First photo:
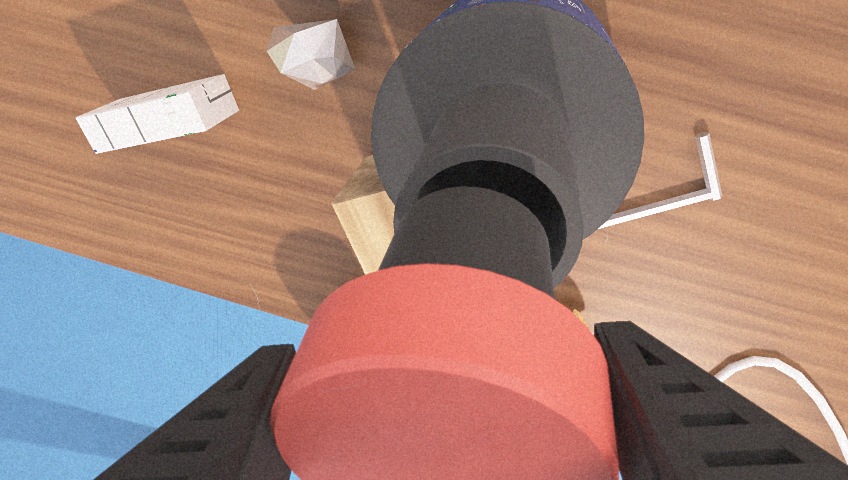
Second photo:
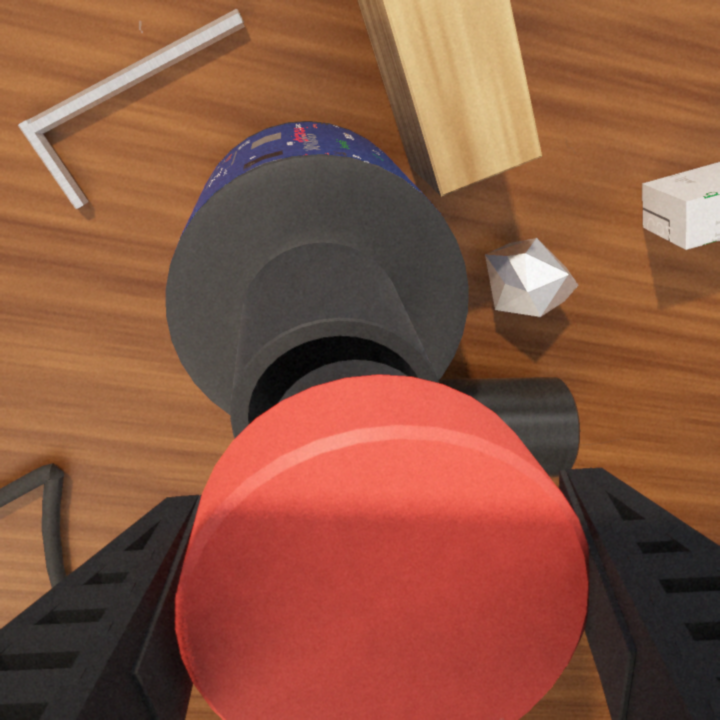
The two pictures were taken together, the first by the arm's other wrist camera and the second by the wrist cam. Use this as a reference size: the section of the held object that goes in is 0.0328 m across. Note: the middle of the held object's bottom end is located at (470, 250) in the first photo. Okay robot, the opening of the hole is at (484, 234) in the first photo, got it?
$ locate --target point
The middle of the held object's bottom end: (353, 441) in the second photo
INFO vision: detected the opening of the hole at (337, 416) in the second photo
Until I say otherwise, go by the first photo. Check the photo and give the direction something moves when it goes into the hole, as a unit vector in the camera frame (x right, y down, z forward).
[0.19, -0.51, 0.84]
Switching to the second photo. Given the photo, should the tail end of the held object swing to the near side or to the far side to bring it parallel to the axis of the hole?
far side
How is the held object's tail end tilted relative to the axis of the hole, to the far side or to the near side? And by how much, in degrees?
near side, 9°
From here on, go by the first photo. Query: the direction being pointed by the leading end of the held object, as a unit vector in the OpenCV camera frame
[0.17, -0.63, 0.76]
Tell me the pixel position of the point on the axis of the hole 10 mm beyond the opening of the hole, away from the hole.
(480, 260)
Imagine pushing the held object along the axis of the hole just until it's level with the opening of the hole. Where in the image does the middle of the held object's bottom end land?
(474, 231)
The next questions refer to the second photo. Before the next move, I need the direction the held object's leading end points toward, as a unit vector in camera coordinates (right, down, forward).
[-0.10, -0.33, 0.94]
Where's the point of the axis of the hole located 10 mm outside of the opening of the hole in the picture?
(343, 447)
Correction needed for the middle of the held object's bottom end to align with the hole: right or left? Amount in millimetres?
left, 2.0 mm
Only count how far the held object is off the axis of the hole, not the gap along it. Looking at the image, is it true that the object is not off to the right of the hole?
No
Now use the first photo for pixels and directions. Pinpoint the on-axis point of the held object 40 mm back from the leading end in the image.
(441, 437)
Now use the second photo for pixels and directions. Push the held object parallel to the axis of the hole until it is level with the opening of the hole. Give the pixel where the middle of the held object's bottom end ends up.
(349, 417)
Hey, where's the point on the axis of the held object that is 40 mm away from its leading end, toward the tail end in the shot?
(384, 591)
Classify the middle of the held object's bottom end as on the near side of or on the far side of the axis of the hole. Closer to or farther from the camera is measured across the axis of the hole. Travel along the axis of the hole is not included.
far side
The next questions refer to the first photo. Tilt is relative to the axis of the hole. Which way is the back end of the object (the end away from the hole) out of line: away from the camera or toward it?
Away from the camera
